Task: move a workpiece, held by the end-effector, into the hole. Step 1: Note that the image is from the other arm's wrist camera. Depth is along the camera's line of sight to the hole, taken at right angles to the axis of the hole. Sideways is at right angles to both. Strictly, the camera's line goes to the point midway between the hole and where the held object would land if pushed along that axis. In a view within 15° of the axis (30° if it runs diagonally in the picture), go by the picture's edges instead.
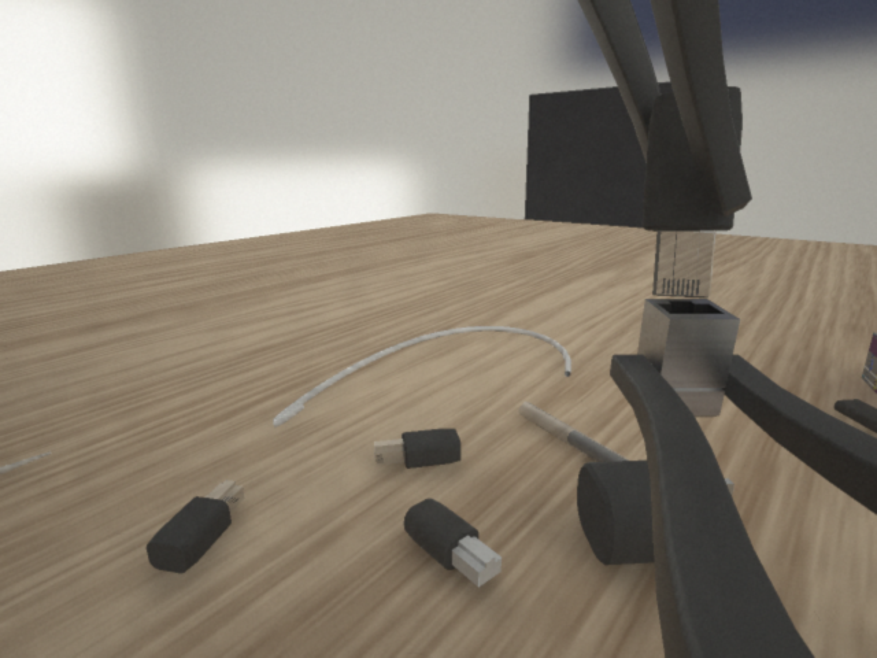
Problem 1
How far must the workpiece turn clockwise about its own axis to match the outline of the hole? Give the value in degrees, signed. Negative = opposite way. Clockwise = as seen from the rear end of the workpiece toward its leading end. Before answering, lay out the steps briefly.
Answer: Across its leading end, its midline runs from (654, 294) to (709, 297)
Matched to the hole, that would run from (656, 295) to (706, 296)
So it's rolled about 30° clockwise
=> -30
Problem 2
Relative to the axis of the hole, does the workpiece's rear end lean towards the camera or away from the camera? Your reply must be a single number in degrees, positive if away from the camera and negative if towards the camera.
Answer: 12
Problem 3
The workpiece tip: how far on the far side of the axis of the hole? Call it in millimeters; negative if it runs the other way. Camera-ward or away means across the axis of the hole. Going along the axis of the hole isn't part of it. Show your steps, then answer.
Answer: Leading end at (681, 296), hole at (690, 308)
Gap along the axis ≈ 1.4 mm
Pushed straight in, it lands at (680, 301)
Its miss has a component of 5.4 px away from the camera
Scale that way ≈ 1.24 px/mm
Offset = 5.4 / 1.24 = 4.4 mm
=> 4.4
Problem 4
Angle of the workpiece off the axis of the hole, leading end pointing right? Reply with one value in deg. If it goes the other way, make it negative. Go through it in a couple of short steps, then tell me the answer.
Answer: Leading end at (681, 296)
30 mm back along its center line: (692, 161)
If it were straight, that would be at (704, 159)
The difference has a component of 12.4 px left
At about 5.09 px/mm, that's 12.4 / 5.09 = 2.4 mm
Its rear end leans asin(2.4 / 30) = 5° that way, so its leading end points right
=> 5
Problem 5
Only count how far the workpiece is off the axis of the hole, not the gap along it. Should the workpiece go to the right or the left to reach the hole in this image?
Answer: The right
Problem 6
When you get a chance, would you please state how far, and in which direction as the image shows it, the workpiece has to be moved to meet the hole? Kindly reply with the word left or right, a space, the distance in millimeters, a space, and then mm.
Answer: right 2.2 mm
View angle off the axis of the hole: 74°
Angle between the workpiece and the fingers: 32°
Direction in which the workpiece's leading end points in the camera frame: [-0.02, 0.99, 0.14]
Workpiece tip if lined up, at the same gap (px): (691, 302)
